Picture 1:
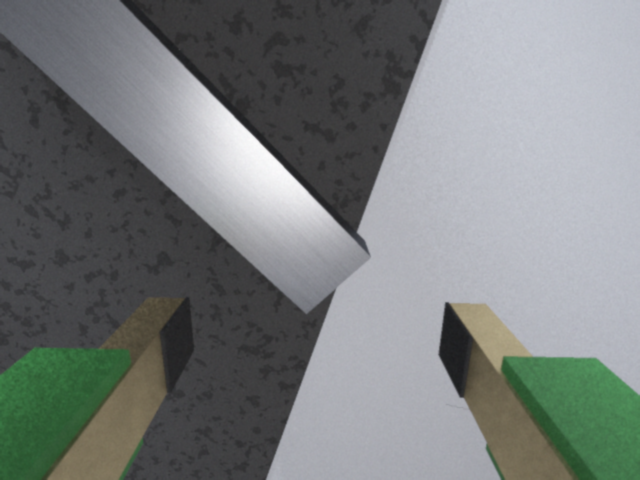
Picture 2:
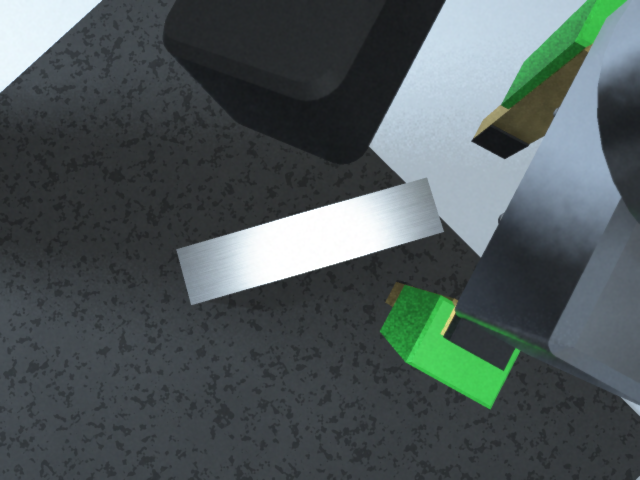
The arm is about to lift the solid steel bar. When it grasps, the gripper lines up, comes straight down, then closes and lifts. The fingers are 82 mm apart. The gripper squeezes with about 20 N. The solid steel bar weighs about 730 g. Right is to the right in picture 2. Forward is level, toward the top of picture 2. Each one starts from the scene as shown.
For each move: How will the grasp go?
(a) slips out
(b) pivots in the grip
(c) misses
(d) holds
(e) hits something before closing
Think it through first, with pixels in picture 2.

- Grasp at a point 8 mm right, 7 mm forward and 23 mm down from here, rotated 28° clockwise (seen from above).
Open fingertips: (391, 250) and (507, 172)
Their height above the table: 13 mm
Way in: a finger hits the solid steel bar at (385, 240).
Answer: e

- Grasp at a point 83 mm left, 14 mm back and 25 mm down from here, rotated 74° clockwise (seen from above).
Open fingertips: (226, 232) and (362, 264)
Their height above the table: 10 mm
Way in: a finger hits the solid steel bar at (368, 249).
Answer: e

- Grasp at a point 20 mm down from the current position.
Open fingertips: (404, 286) and (471, 161)
Their height above the table: 15 mm
Way in: clear.
The fingers overlap it by 5 mm from their tips.
They meet a corner or a slope.
That's too steep for friction to hold.
Answer: a

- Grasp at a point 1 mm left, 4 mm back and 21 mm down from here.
Open fingertips: (401, 293) and (468, 169)
Their height above the table: 14 mm
Way in: clear.
The fingers overlap it by 6 mm from their tips.
They meet a corner or a slope.
That's too steep for friction to hold.
Answer: a

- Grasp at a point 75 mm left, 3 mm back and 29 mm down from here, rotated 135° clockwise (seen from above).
Open fingertips: (288, 164) and (327, 295)
Their height above the table: 7 mm
Way in: clear.
The fingers overlap it by 13 mm from their tips.
Width at the pads: 31 mm
Once gripped, the pads press on it head-on.
Weight: about 730 g
Center of mass: (310, 241), 1 mm horizontally from the middle of where it's gripped
The pads can hold that.
Answer: d

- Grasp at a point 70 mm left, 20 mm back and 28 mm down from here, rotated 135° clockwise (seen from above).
Open fingertips: (296, 192) and (335, 325)
Their height above the table: 8 mm
Way in: clear.
The fingers overlap it by 12 mm from their tips.
Width at the pads: 31 mm
Once gripped, the pads press on it head-on.
Weight: about 730 g
Center of mass: (310, 241), 1 mm horizontally from the middle of where it's gripped
The pads can hold that.
Answer: d
